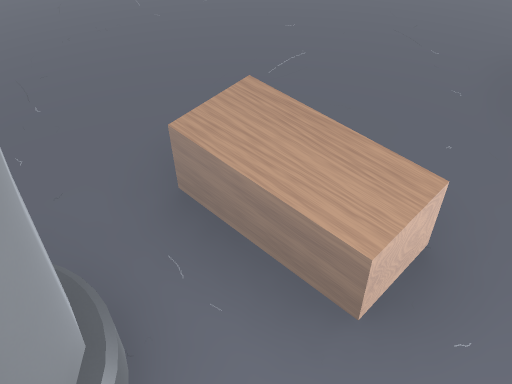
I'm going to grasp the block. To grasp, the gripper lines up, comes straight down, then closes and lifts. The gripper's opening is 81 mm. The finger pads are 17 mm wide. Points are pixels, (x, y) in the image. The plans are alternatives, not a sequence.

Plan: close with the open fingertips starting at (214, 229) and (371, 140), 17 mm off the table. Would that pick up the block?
Yes

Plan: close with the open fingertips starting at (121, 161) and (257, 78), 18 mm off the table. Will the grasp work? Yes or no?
No

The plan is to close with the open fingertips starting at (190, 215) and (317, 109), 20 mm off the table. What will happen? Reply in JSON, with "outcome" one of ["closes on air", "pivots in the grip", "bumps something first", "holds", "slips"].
{"outcome": "holds"}

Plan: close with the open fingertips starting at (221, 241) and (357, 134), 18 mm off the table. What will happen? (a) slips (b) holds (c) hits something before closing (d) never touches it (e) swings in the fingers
b

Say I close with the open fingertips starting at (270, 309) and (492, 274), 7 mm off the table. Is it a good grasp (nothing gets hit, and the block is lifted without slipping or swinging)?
No

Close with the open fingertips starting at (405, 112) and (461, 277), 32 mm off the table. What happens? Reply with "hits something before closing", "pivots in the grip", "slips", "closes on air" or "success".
slips

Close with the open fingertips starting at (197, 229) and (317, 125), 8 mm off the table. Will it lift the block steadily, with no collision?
Yes.

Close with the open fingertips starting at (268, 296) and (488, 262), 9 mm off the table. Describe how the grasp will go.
It slips out as the fingers close.

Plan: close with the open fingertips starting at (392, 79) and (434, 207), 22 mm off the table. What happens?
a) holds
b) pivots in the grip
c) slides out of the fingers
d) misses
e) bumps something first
e

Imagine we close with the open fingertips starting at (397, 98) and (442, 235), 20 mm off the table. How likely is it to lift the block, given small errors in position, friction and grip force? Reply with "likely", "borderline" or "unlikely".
unlikely
